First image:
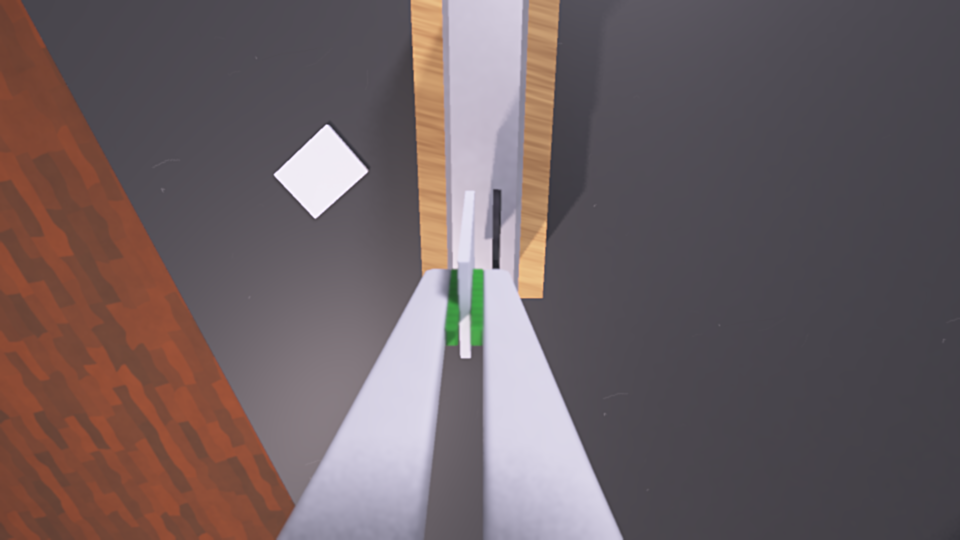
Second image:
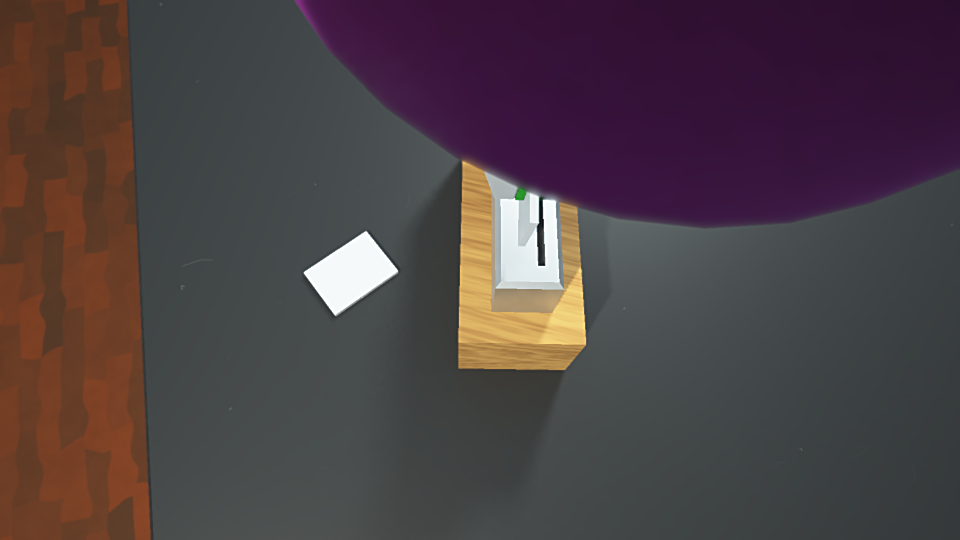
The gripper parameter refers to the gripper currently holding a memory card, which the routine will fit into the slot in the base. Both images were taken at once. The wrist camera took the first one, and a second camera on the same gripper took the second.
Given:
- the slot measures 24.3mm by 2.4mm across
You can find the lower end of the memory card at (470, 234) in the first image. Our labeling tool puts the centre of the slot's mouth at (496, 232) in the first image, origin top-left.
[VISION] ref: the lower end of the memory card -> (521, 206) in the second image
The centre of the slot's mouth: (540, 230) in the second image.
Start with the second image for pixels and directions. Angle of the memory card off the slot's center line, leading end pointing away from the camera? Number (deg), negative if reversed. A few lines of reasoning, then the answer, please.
Leading end at (521, 206)
10 mm back along its center line: (525, 198)
If it were straight, that would be at (525, 189)
The difference has a component of 7.7 px towards the camera
At about 3.08 px/mm, that's 7.7 / 3.08 = 2.5 mm
Its back end leans asin(2.5 / 10) = 14° that way, so its leading end points away from the camera
Answer: 14

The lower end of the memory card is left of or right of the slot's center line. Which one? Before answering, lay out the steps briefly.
Leading end at (521, 206), slot at (540, 230)
Gap along the axis ≈ 11.3 mm
Pushed straight in, it lands at (518, 224)
Its miss has a component of 23.3 px left
Scale that way ≈ 3.15 px/mm
Offset = 23.3 / 3.15 = 7.4 mm
Answer: left
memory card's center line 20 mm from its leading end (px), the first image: (467, 278)
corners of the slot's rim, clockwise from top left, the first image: (492, 189), (501, 189), (499, 272), (491, 272)
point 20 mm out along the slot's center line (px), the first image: (499, 251)
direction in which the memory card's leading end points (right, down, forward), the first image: [0.02, -0.55, 0.83]
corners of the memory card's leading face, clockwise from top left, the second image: (518, 168), (525, 168), (525, 246), (518, 246)
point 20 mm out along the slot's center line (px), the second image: (550, 198)
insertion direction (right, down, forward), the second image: [-0.04, 0.37, 0.93]
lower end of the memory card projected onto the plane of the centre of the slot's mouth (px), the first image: (471, 225)
